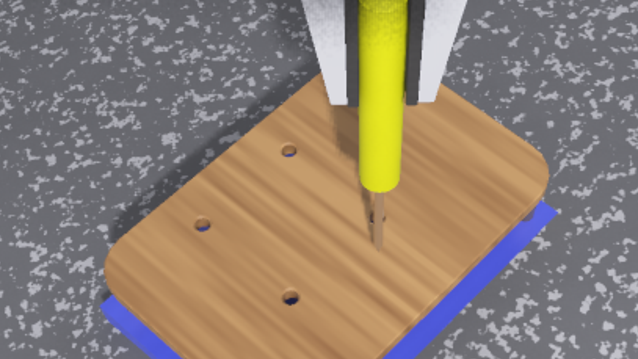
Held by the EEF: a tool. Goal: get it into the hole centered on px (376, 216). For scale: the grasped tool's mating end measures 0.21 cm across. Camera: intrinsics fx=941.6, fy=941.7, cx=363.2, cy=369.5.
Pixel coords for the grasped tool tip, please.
[378, 251]

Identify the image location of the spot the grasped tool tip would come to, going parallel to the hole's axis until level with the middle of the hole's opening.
[378, 254]

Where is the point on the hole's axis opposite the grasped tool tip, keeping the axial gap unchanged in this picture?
[377, 213]

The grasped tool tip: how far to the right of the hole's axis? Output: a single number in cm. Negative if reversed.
0.0

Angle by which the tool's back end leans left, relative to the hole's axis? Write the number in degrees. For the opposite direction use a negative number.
0

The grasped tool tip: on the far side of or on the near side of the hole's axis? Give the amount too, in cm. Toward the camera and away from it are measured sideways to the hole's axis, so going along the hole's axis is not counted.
1.1 cm to the near side

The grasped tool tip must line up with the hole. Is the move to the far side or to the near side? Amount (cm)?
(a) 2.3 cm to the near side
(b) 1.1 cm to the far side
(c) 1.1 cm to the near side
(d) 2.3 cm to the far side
b

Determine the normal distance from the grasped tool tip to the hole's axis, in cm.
1.1
